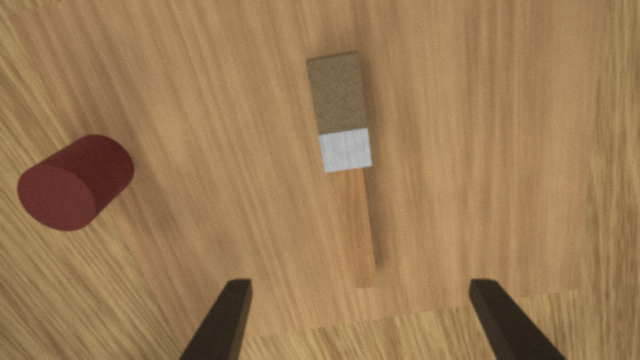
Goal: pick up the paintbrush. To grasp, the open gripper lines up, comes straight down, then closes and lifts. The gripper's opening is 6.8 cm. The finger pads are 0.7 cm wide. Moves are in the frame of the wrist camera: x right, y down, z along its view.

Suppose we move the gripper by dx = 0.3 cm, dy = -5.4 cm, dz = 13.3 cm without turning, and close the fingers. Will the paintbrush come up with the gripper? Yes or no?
Yes
